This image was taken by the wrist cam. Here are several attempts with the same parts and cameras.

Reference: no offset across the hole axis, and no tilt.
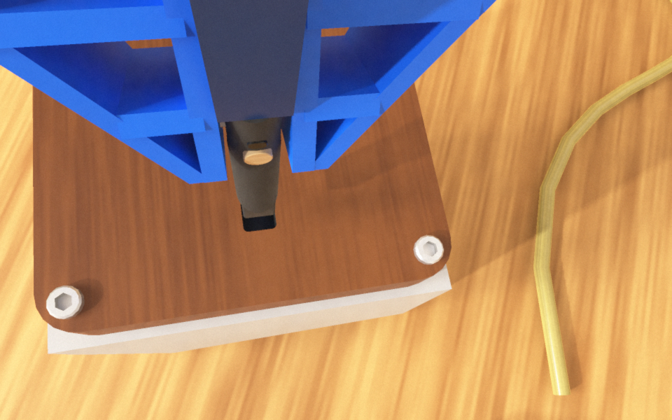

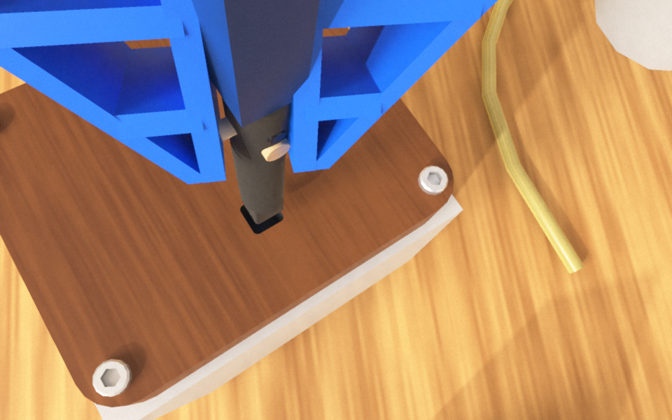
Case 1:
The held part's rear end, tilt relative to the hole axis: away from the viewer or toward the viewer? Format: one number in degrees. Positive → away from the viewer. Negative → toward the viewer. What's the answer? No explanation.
0
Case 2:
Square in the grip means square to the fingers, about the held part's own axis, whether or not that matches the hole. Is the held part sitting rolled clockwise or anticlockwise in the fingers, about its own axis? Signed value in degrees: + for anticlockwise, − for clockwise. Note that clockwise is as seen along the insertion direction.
24
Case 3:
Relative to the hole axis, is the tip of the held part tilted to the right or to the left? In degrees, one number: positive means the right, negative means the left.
0
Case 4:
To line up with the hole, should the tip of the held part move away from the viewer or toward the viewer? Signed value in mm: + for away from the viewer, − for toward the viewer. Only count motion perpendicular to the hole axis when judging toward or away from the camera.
-0.2
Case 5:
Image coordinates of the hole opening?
(261,213)
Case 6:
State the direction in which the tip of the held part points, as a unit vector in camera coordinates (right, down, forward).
[-0.12, 0.31, 0.94]
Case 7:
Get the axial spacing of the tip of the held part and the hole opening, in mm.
4.0 mm

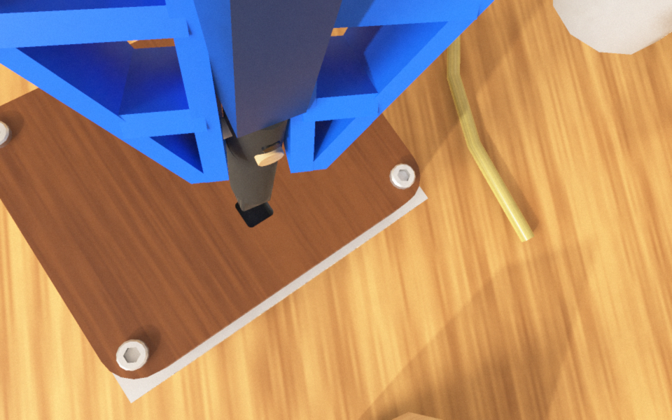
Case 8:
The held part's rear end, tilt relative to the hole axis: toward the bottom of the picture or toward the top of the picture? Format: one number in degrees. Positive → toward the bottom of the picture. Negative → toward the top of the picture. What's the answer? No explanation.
0
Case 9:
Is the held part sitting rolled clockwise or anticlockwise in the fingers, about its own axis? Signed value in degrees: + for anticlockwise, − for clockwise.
17
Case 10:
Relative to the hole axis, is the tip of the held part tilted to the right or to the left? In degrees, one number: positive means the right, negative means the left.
0
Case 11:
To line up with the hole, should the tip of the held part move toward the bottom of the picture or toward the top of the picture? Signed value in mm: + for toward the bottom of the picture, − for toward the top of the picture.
-1.1
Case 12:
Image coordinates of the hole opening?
(254,209)
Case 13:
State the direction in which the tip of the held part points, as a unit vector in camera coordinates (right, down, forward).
[-0.18, 0.23, 0.96]
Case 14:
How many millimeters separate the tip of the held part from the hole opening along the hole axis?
Can't tell exactly when looking along the axis: about 13 to 25 mm. A side view would help.

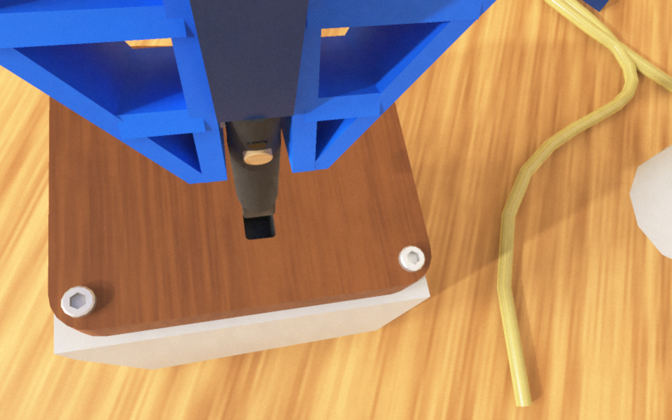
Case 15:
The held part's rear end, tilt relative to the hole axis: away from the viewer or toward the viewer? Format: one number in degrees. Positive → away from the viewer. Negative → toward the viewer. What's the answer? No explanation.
-5
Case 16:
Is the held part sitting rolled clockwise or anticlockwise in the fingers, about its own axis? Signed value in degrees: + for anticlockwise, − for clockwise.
0
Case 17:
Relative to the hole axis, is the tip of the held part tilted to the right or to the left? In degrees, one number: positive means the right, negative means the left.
4
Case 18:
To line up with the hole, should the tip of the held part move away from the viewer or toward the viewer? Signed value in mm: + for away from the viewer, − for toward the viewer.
1.9
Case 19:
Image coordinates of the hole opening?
(259,224)
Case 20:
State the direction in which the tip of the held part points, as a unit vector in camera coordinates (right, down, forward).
[-0.13, 0.29, 0.95]
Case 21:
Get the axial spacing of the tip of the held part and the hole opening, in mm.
17.2 mm

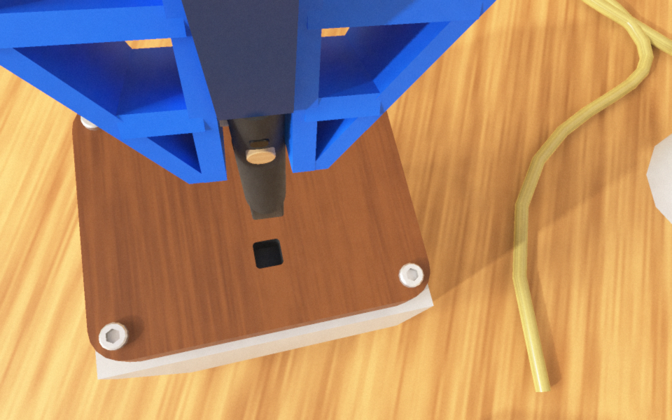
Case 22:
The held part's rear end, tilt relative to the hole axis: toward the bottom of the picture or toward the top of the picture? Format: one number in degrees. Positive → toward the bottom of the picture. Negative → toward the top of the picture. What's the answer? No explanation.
1
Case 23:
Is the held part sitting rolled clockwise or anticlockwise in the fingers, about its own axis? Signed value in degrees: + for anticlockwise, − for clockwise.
0
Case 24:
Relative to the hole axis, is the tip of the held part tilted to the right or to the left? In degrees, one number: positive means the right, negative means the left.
2
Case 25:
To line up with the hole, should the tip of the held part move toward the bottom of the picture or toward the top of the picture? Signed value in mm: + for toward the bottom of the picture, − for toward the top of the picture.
2.3
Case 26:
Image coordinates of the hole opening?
(268,253)
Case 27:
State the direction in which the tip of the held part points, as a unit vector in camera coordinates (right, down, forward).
[-0.09, 0.30, 0.95]
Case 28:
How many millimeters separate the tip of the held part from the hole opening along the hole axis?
Can't tell exactly when looking along the axis: about 24 to 37 mm. A side view would help.

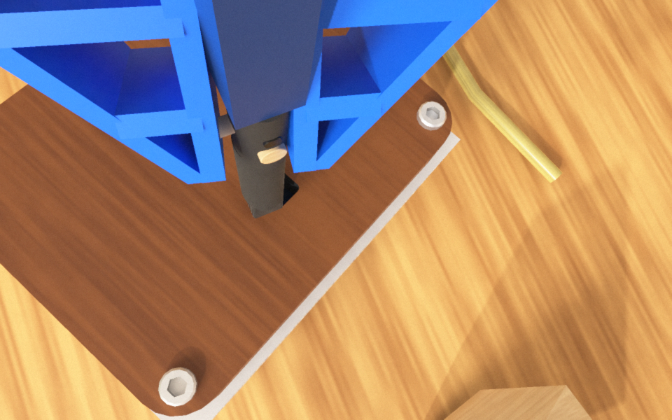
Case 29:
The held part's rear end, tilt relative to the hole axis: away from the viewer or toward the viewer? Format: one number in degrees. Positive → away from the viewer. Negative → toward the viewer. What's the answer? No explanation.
-1
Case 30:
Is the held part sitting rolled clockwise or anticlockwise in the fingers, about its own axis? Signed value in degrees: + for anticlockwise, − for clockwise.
15
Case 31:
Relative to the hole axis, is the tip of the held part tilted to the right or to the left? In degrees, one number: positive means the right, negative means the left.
1
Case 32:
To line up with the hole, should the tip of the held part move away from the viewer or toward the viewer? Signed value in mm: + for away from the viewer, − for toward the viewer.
2.5
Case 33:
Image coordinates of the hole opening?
(276,188)
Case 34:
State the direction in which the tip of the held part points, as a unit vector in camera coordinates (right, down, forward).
[-0.12, 0.28, 0.95]
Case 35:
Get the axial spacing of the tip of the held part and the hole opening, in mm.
0.2 mm

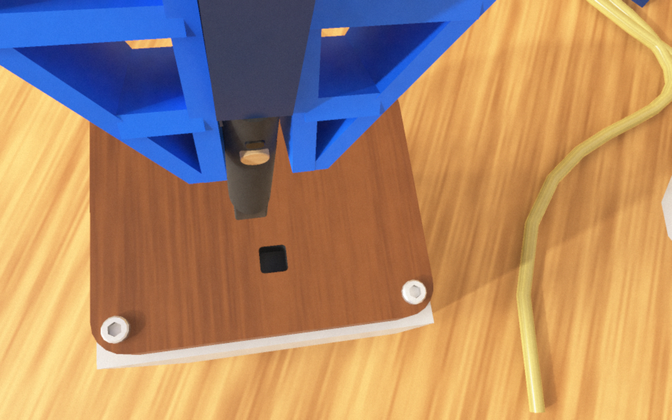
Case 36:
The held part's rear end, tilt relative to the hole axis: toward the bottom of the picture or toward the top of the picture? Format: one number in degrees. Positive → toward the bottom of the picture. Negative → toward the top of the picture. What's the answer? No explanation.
-1
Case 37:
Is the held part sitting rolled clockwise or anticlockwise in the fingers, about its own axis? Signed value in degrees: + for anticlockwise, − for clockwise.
0
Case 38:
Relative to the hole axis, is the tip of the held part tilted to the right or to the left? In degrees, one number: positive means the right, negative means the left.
-2
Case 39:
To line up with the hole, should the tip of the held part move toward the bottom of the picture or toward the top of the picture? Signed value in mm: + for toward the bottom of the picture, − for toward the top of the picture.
4.0
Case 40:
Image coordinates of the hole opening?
(273,258)
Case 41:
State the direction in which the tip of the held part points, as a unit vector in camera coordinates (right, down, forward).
[-0.16, 0.30, 0.94]
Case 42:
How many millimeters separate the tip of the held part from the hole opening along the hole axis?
Can't tell exactly when looking along the axis: about 25 to 38 mm. A side view would help.

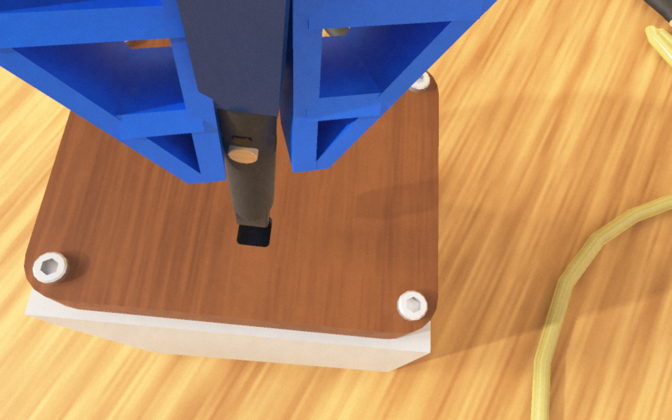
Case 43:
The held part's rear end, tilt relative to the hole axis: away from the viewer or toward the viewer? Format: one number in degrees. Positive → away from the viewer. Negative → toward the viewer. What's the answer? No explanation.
0
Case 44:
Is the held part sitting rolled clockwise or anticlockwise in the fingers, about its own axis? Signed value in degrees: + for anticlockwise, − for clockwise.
-15
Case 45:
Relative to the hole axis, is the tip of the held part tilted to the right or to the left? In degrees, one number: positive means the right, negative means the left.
0
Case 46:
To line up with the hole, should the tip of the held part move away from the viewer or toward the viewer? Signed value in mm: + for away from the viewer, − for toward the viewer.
-0.1
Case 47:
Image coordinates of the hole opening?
(254,230)
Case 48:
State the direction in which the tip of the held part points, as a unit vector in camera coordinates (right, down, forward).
[-0.13, 0.35, 0.93]
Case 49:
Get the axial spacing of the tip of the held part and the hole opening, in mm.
10.3 mm
